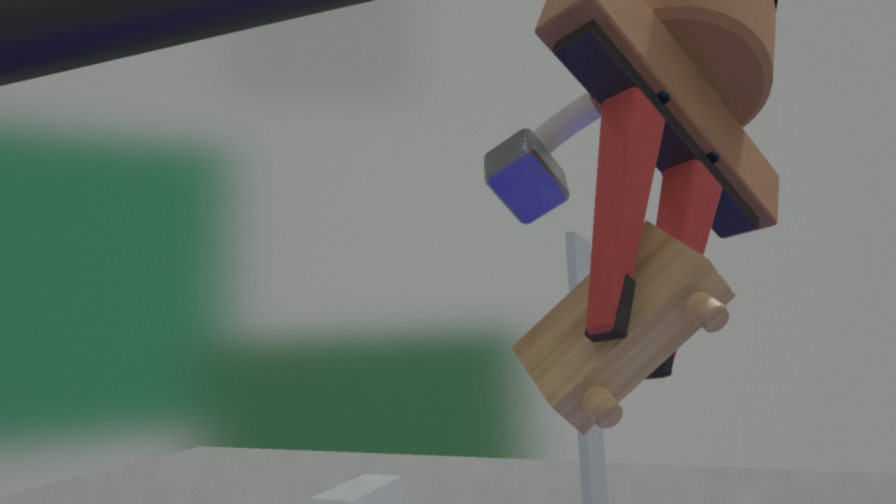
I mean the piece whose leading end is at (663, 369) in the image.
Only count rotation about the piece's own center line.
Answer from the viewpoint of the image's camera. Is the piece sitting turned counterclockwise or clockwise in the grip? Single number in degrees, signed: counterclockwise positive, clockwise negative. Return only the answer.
-4.6
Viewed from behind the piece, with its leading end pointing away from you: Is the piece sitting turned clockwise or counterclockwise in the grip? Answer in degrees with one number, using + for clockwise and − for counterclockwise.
-4.6
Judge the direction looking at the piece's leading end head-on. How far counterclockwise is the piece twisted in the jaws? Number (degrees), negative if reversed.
-4.6
